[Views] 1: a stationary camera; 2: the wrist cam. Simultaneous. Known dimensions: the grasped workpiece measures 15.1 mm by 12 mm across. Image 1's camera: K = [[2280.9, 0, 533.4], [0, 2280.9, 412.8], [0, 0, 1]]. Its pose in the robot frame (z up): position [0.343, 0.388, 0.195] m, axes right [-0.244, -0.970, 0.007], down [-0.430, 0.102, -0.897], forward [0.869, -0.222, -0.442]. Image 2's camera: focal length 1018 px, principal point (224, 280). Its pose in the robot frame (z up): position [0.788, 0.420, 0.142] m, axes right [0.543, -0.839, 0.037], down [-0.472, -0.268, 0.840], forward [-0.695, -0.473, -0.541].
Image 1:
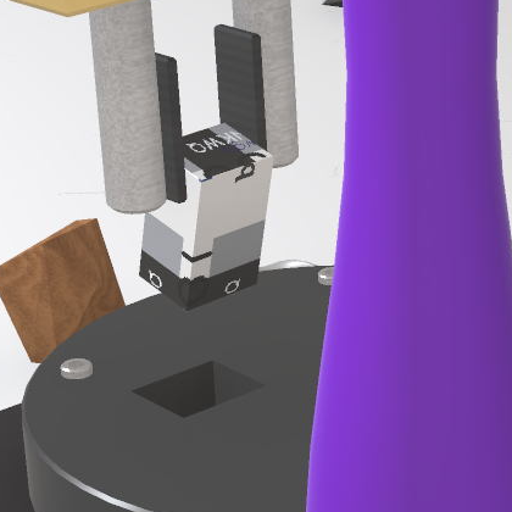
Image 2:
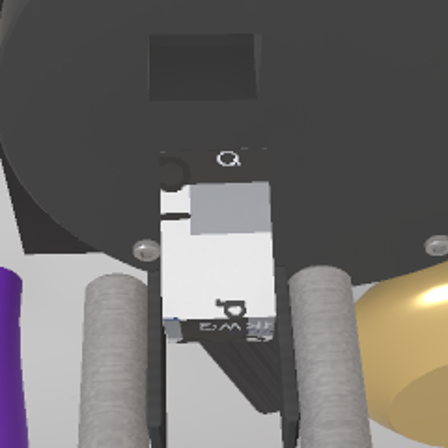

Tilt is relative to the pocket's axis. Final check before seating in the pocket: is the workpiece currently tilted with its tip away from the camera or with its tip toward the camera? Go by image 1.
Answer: It is tilted with its tip 11.2° away from the camera.

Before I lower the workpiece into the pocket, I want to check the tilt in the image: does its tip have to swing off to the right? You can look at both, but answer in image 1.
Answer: Yes

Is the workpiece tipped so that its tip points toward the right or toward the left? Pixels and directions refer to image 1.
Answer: Its tip points toward the left.

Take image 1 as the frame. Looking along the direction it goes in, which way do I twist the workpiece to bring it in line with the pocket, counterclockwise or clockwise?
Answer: Twist it 2.3° clockwise.

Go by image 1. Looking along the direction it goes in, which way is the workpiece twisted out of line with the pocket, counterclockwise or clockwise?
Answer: It's twisted 2.3° counterclockwise out of line.

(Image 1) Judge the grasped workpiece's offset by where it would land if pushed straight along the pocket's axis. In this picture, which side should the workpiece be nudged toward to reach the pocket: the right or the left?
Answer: It should be nudged toward the left.

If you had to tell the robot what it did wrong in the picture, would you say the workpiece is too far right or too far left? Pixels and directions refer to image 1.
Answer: I'd say it's too far right.

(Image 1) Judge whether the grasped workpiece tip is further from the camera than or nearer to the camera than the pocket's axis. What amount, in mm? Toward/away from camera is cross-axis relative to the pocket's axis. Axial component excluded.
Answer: Further, 0.3 mm

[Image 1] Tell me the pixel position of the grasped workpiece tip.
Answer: (198, 280)

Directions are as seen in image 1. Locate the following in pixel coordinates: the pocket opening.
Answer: (198, 388)

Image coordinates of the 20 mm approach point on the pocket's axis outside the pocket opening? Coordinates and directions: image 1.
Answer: (191, 278)

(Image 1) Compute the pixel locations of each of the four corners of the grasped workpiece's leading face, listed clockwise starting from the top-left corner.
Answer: (138, 276), (209, 250), (256, 284), (186, 312)

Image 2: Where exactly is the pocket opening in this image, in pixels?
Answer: (203, 68)

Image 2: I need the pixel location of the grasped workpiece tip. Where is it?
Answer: (214, 167)

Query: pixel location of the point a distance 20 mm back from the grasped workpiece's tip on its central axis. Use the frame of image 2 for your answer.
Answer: (218, 298)

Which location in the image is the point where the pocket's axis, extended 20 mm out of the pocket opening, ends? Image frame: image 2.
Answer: (207, 169)

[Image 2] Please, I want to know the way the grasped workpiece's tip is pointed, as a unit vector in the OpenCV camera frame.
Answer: [-0.03, -0.95, 0.32]

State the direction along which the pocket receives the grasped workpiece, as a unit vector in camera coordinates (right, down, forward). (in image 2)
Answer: [-0.04, -0.84, 0.54]

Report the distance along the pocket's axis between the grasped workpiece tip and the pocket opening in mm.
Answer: 19.4 mm

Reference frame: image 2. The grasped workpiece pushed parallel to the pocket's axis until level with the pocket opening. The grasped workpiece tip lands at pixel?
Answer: (210, 70)

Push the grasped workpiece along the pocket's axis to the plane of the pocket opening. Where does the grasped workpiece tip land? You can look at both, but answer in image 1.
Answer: (204, 387)
